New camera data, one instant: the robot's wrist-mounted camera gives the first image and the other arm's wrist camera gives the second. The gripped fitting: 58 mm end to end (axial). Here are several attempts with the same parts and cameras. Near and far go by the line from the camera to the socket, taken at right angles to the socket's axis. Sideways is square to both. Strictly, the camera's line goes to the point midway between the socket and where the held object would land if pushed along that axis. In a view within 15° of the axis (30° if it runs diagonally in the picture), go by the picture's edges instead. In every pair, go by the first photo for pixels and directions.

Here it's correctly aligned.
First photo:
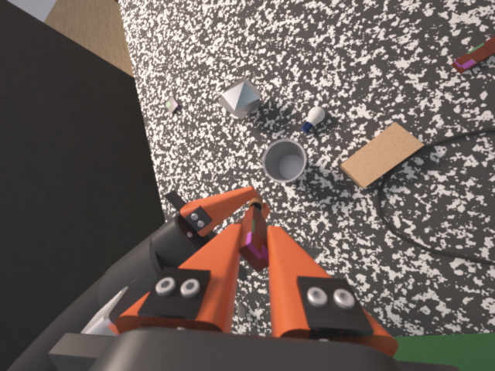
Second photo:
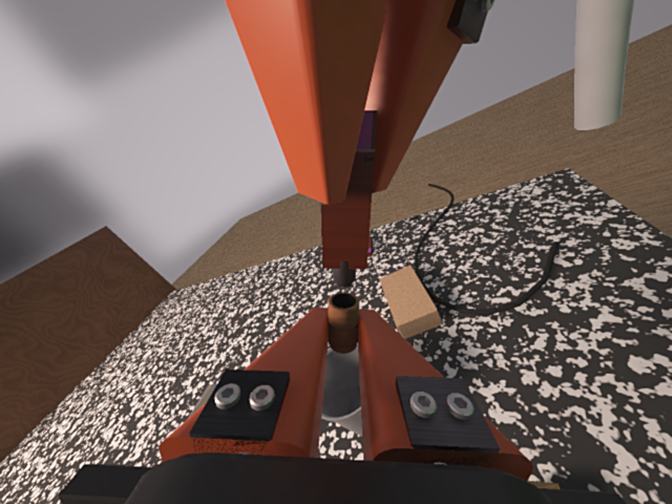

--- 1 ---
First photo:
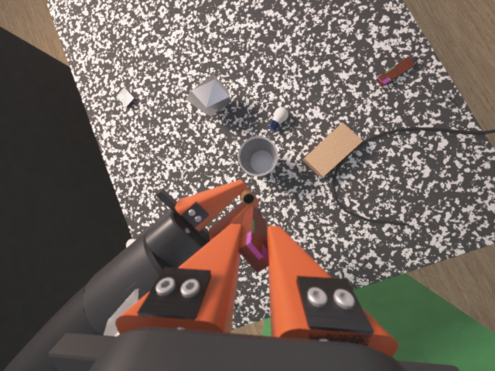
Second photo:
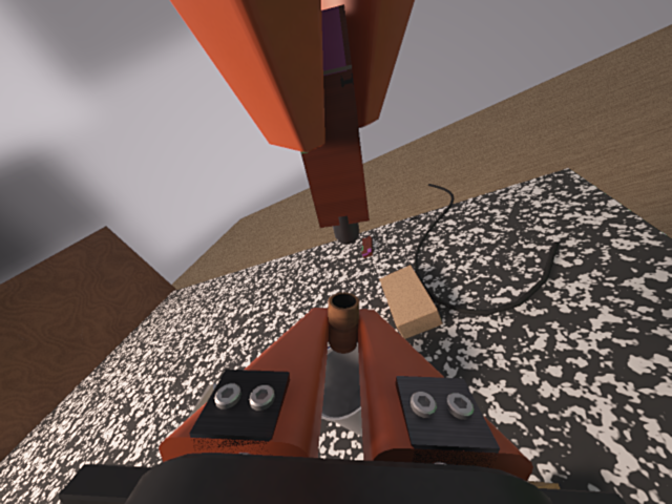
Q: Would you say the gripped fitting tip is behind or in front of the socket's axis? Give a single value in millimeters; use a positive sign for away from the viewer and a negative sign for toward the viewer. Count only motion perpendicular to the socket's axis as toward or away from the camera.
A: +1.2

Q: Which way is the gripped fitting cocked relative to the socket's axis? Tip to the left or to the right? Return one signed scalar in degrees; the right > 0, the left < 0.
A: +13

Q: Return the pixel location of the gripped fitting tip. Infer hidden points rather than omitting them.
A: (255, 211)
